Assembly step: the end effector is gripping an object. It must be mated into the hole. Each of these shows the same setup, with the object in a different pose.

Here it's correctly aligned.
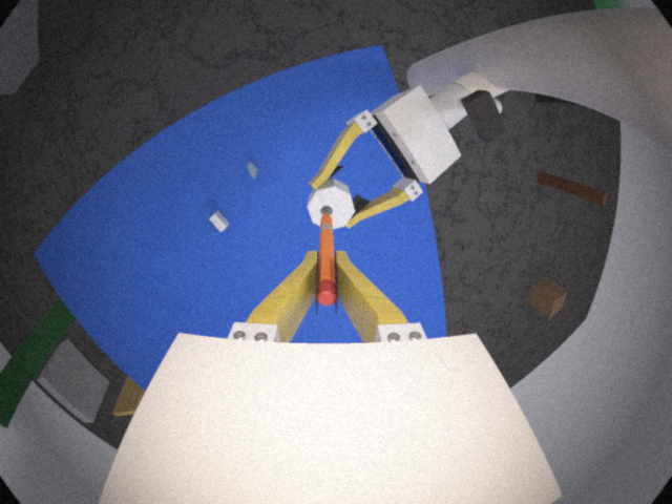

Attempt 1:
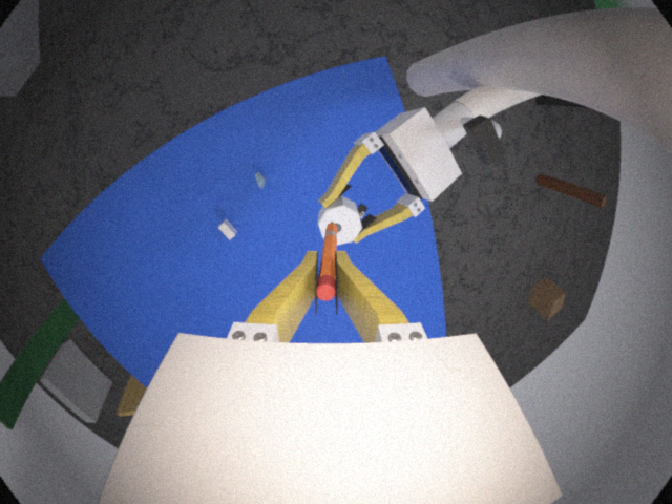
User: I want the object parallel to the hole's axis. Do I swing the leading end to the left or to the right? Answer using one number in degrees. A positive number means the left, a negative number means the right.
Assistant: 2.3

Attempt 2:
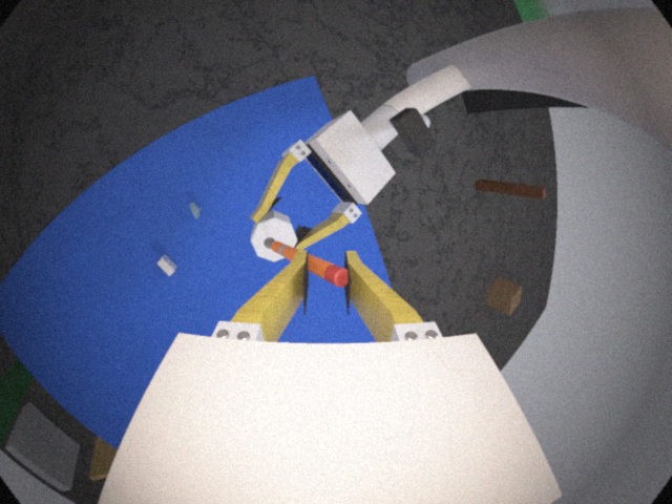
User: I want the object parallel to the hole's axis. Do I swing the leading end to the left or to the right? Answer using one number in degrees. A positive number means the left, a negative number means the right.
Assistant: -17.3

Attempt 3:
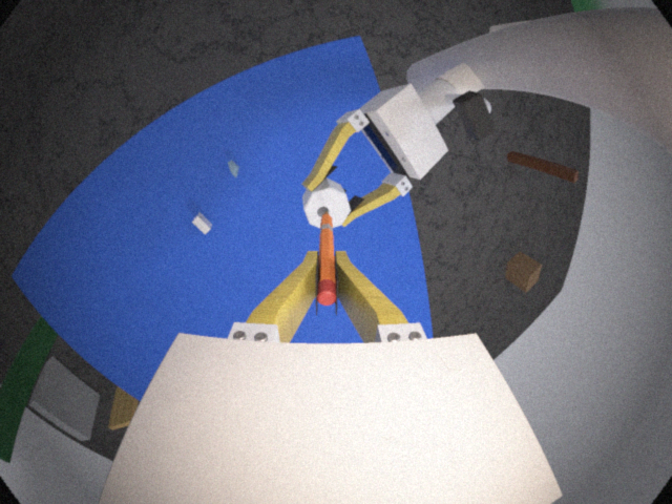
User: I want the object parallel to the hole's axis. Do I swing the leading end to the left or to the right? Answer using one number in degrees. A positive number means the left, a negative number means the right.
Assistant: 6.5

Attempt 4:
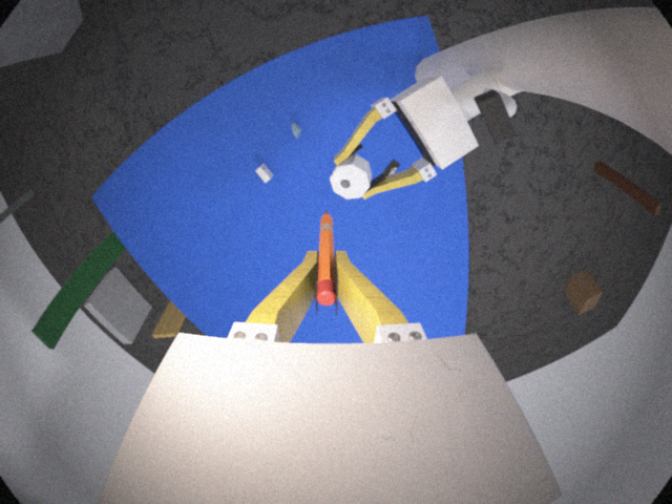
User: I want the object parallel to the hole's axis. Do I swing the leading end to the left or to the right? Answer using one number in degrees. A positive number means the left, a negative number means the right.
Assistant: -8.6
